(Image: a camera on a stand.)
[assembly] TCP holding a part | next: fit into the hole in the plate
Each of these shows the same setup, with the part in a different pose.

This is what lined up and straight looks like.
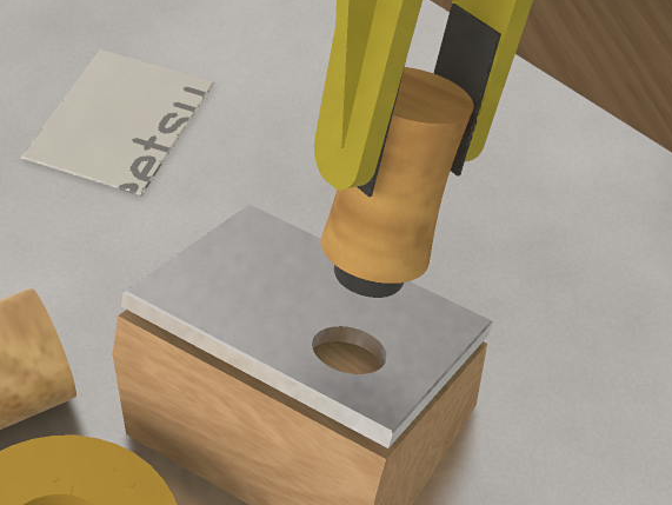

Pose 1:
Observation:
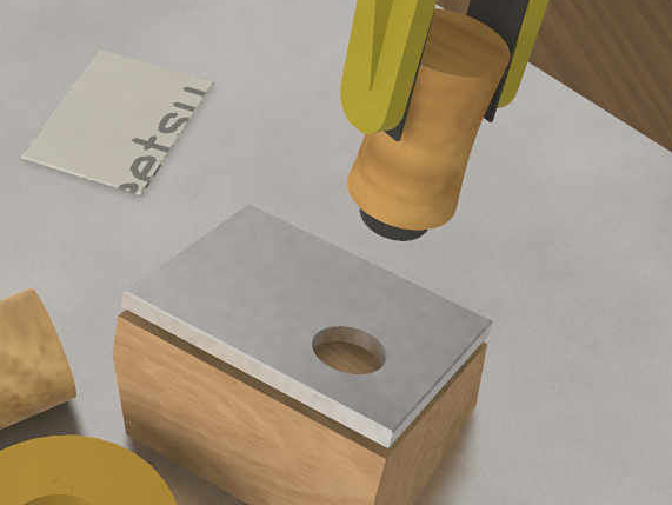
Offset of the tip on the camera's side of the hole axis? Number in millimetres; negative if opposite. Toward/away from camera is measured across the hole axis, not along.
-3.6

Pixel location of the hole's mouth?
[349, 349]

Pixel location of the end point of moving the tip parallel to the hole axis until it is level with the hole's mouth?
[361, 341]

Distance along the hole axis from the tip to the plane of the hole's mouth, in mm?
29.0 mm
